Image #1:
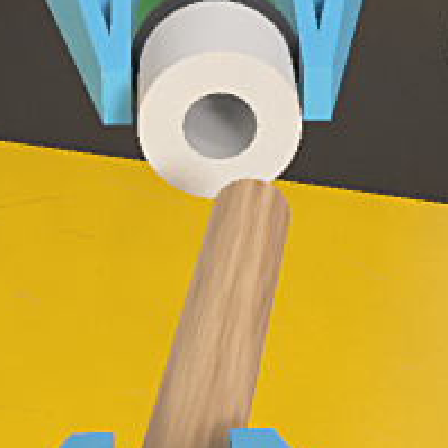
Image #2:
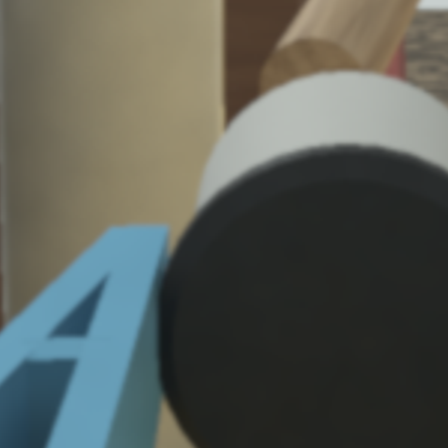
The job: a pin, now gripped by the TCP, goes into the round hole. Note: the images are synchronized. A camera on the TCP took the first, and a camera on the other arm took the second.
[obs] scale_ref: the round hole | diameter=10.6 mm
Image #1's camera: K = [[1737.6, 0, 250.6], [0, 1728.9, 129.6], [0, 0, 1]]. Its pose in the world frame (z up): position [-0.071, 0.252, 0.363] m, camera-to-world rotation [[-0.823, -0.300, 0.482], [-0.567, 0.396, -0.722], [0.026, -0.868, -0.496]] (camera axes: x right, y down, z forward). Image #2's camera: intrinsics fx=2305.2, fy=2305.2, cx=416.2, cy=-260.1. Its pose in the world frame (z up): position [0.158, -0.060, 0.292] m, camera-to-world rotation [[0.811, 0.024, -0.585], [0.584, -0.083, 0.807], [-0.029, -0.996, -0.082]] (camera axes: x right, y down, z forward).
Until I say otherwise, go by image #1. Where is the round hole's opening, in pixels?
(220, 126)

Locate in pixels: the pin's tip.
(251, 213)

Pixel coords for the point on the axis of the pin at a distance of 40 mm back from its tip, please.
(207, 388)

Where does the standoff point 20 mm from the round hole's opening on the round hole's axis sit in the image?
(225, 191)

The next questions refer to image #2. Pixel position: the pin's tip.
(313, 91)

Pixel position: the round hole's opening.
(346, 216)

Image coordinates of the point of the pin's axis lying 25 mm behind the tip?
(358, 13)

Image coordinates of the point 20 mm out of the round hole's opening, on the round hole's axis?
(347, 131)

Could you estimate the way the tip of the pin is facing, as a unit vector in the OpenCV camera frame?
[-0.14, 0.16, -0.98]

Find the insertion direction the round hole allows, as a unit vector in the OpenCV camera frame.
[0.03, 0.16, -0.99]

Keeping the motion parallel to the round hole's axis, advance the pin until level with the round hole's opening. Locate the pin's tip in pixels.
(308, 204)

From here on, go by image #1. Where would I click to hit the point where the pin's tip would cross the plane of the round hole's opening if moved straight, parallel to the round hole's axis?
(241, 119)

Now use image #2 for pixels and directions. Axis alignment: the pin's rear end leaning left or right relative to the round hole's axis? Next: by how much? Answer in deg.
Right, 10°

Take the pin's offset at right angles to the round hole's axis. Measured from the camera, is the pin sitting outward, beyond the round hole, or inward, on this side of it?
Inward

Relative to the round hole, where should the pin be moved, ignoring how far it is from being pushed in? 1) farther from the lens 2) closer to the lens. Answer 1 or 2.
1

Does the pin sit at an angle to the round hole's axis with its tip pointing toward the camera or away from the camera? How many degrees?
Away, 1°

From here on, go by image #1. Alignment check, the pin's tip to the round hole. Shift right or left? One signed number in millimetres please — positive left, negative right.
3

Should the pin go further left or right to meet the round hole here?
left
